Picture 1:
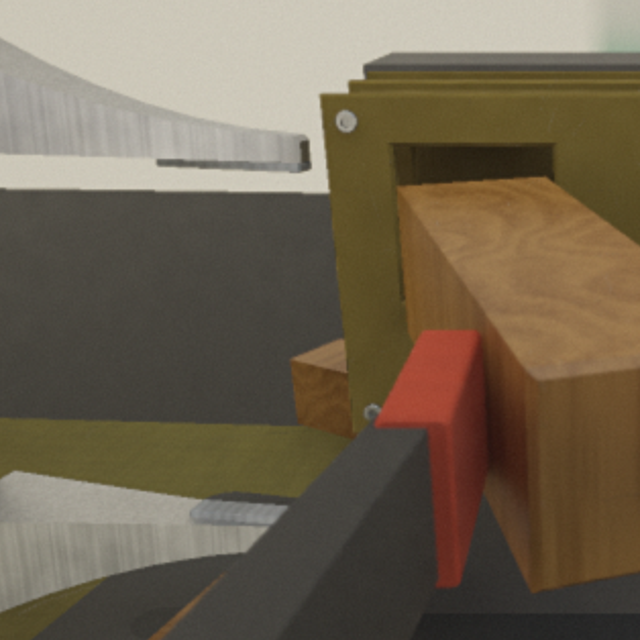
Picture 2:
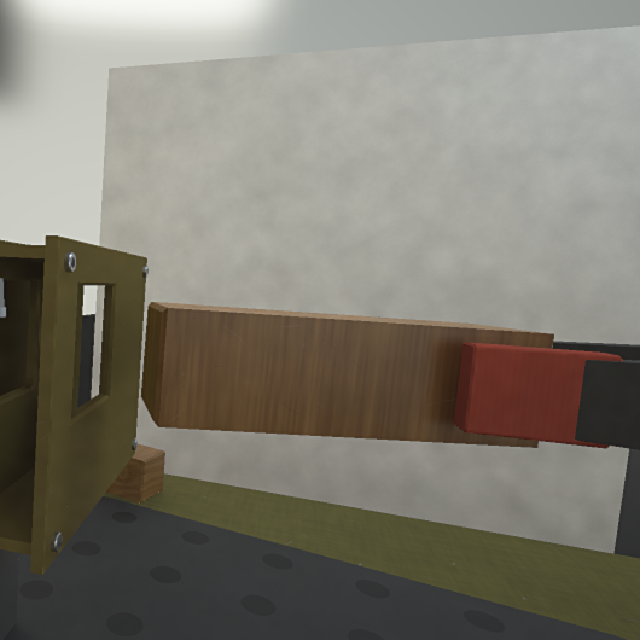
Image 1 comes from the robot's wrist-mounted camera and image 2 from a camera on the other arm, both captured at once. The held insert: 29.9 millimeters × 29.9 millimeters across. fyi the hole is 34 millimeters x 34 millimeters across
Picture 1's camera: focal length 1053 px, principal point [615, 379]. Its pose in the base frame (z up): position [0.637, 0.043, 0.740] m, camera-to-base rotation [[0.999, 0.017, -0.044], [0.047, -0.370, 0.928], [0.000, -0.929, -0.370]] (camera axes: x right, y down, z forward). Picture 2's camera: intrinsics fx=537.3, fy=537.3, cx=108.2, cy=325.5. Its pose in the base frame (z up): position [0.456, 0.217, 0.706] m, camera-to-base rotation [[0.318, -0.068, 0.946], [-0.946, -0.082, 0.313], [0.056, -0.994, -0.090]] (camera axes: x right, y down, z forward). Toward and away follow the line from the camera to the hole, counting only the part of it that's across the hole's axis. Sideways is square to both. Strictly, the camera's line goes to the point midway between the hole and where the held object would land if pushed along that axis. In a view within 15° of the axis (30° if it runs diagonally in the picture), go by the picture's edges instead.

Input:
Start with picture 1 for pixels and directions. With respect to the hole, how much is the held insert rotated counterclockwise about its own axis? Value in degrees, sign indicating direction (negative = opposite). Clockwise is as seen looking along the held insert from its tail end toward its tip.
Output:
0
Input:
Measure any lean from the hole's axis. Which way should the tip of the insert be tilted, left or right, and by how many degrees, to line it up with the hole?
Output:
Right, 17 degrees
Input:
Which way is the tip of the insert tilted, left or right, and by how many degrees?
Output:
Left, 17 degrees
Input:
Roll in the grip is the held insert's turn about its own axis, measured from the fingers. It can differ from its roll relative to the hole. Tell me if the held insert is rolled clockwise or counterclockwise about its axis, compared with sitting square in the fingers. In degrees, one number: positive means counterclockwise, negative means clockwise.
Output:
0
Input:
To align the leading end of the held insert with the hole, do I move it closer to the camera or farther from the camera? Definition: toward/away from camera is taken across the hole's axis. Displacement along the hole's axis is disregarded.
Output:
closer
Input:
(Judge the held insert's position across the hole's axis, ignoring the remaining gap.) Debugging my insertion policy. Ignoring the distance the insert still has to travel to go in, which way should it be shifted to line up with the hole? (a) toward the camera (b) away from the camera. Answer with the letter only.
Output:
a
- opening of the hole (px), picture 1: [476, 226]
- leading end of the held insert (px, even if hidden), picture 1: [474, 252]
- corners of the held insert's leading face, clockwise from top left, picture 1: [402, 191], [537, 181], [541, 309], [412, 323]
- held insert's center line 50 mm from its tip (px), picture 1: [538, 332]
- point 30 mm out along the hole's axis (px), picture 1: [457, 263]
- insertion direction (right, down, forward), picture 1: [0.00, -0.37, 0.93]
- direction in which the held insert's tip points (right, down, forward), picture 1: [-0.33, -0.36, 0.87]
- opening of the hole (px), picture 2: [95, 347]
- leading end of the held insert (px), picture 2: [150, 358]
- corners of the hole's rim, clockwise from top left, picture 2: [79, 285], [115, 285], [109, 395], [72, 421]
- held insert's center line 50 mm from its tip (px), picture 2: [327, 369]
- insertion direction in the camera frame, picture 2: [-0.96, -0.08, 0.27]
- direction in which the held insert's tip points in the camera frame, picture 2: [-1.00, -0.07, -0.06]
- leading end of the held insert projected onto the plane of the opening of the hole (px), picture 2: [97, 353]
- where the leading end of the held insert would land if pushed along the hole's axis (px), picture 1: [483, 234]
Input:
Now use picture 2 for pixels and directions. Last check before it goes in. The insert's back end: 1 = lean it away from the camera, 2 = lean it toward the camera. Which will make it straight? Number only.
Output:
2
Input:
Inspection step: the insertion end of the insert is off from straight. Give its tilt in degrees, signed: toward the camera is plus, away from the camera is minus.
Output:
19°
